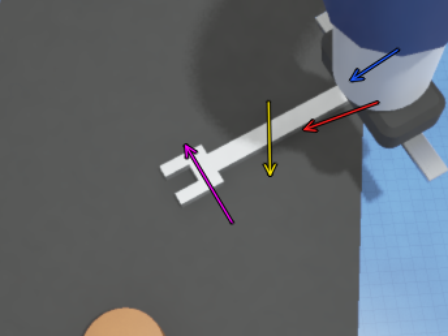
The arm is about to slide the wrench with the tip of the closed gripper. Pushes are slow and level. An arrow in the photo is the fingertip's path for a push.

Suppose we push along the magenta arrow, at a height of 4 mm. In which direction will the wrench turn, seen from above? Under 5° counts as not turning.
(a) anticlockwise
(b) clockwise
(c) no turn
b
